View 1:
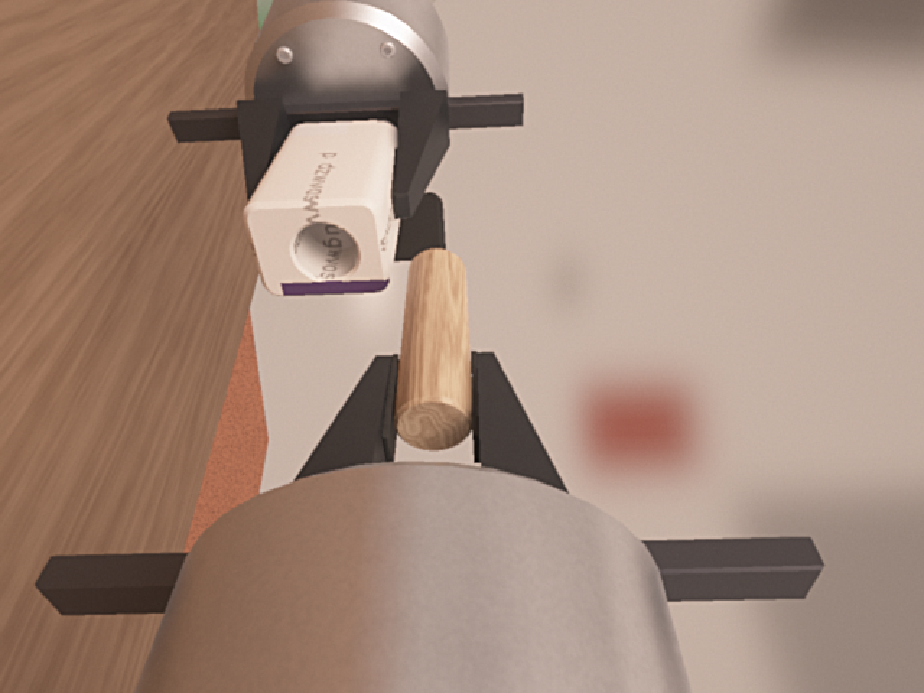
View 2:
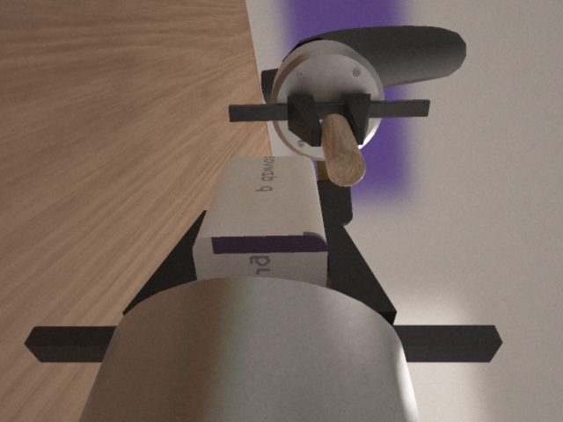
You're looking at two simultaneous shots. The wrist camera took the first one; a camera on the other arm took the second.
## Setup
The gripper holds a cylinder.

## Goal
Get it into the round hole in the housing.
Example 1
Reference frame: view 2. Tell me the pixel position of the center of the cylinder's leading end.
(346, 169)
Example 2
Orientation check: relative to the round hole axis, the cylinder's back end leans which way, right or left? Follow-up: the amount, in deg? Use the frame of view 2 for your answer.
right, 1 deg
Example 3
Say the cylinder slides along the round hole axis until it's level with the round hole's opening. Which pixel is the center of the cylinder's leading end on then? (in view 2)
(347, 171)
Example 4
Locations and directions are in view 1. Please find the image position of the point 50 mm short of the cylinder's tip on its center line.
(434, 396)
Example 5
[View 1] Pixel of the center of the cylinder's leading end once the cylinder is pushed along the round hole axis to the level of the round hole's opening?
(437, 270)
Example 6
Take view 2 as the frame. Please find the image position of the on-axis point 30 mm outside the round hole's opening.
(276, 161)
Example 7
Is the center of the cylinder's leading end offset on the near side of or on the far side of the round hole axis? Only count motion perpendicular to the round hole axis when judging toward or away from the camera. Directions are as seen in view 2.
near side
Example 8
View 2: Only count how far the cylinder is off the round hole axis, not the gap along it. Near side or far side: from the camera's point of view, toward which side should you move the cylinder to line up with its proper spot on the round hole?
Far side
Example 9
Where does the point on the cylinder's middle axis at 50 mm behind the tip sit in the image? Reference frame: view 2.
(335, 133)
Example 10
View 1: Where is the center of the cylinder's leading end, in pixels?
(437, 272)
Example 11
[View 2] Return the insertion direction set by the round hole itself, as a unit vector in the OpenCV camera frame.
[-0.01, 0.49, -0.87]
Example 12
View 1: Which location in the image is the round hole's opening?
(325, 253)
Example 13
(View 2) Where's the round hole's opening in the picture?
(274, 187)
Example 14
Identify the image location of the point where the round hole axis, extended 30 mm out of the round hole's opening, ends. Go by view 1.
(303, 318)
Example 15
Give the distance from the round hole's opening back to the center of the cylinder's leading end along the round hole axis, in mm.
1.3 mm
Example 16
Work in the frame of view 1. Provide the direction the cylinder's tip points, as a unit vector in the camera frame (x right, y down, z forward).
[-0.02, -0.63, 0.78]
